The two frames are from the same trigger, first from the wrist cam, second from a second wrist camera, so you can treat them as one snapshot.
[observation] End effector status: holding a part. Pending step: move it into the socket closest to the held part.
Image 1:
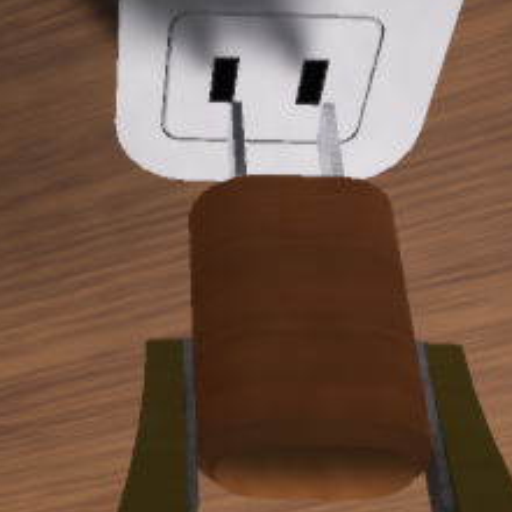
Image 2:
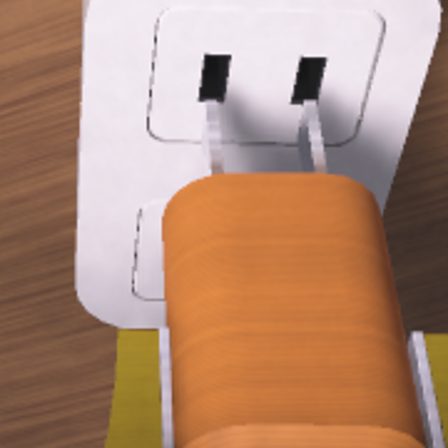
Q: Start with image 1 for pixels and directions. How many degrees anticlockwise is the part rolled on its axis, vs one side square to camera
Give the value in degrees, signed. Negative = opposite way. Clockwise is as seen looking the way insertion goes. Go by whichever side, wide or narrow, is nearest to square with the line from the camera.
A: -11
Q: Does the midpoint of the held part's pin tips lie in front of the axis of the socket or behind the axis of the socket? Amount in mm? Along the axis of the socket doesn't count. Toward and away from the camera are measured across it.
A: Behind, 0.3 mm
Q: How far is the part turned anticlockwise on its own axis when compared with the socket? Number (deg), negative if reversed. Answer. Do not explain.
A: +1
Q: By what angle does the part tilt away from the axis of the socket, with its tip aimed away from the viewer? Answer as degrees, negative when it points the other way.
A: -1
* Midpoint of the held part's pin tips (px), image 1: (279, 117)
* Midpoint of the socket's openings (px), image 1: (267, 81)
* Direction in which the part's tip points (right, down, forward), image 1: [0.03, -0.80, 0.59]
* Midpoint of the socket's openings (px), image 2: (261, 80)
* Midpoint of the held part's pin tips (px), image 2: (257, 117)
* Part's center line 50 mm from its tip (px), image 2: (295, 432)
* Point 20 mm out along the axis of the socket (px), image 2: (273, 186)
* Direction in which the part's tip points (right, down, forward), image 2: [0.02, -0.77, 0.64]
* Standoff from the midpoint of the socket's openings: 7.5 mm
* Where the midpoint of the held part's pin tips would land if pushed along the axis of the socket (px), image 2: (253, 79)
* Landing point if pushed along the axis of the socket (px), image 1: (275, 81)
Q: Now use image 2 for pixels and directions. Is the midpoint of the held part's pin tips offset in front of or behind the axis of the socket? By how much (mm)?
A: In front, 0.3 mm
